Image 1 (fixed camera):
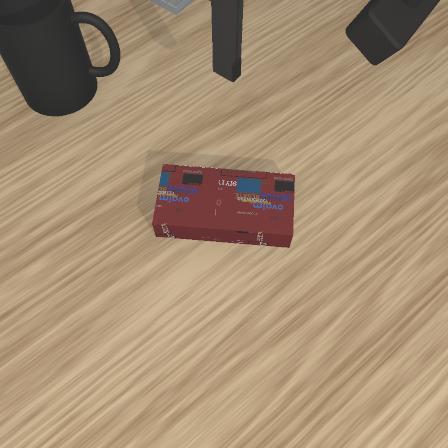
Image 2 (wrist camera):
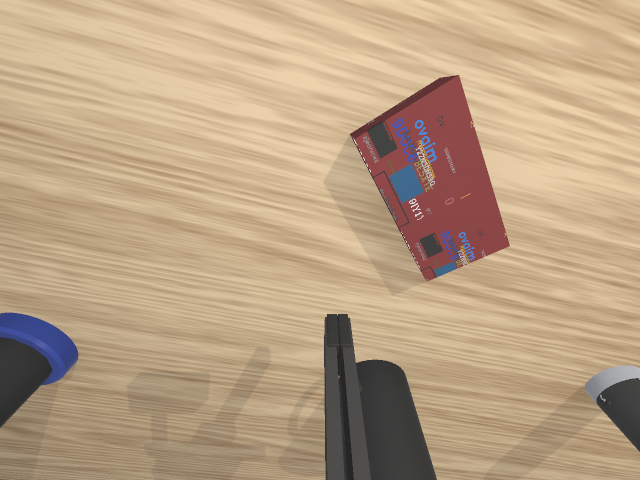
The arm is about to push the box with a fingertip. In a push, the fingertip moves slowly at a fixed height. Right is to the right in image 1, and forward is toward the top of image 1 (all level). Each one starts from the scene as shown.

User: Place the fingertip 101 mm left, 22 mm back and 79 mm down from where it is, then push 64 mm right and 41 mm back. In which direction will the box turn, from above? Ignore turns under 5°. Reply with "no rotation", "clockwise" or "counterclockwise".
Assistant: no rotation

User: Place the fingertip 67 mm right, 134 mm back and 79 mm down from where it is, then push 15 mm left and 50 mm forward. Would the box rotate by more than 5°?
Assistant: Yes.

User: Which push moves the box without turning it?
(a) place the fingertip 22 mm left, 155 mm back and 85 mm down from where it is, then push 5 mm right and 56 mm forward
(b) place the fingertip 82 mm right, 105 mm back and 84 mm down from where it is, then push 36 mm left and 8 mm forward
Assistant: (b)

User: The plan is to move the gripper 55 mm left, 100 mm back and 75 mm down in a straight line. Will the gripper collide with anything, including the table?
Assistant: Yes

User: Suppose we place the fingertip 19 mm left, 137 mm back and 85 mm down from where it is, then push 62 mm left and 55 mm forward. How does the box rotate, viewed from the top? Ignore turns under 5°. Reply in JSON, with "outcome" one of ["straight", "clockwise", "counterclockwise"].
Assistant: {"outcome": "clockwise"}

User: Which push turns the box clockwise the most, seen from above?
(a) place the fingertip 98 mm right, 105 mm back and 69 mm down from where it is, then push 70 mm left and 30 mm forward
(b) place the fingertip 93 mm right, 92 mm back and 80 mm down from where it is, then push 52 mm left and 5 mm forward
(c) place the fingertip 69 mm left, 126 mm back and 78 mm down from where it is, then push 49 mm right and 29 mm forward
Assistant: (c)

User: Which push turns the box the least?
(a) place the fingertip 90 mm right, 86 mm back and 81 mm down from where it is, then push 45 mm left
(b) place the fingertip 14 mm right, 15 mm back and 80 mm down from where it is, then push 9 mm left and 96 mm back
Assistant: (a)
